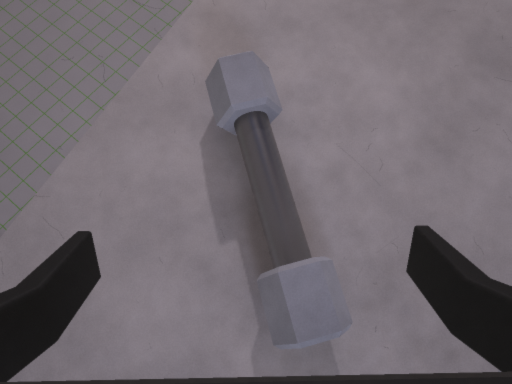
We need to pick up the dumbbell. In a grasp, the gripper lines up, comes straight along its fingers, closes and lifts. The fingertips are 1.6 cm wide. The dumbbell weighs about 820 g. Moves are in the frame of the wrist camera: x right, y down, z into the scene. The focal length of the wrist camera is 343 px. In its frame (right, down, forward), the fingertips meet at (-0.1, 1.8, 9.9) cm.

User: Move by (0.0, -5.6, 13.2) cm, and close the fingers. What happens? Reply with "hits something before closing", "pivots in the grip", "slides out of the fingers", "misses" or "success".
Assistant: pivots in the grip

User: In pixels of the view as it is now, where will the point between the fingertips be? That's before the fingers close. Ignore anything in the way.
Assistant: (255, 135)
